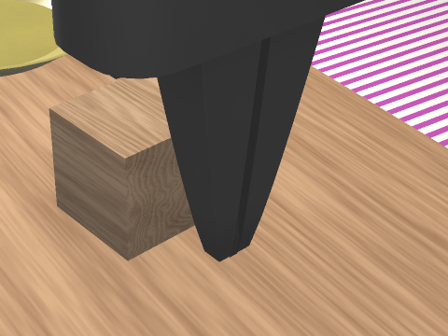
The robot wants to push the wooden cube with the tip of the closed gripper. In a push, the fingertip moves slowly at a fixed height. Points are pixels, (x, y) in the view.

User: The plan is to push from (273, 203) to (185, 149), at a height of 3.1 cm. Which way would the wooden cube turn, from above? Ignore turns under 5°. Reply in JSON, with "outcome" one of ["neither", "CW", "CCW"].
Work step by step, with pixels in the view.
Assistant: In the view, it goes mostly left.
The center of mass is at (135, 162). Projected to the push's height, it's at (135, 155).
The push's line passes above the center of mass.
Pushing left, above the center of mass, turns it counterclockwise.
Answer: {"outcome": "CCW"}
